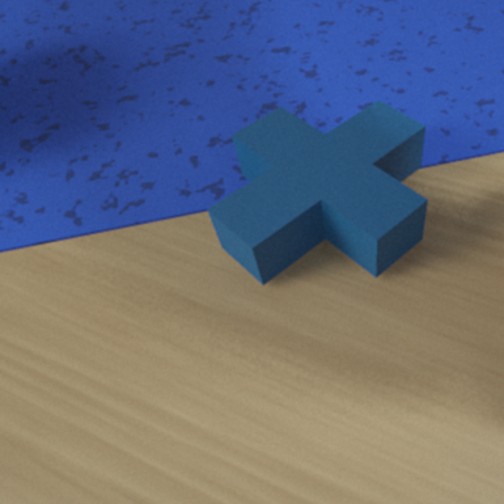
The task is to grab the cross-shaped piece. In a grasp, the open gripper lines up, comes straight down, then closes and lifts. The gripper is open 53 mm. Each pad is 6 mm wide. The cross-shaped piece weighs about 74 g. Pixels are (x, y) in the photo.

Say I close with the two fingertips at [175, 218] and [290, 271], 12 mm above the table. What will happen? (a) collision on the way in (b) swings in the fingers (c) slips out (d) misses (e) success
c
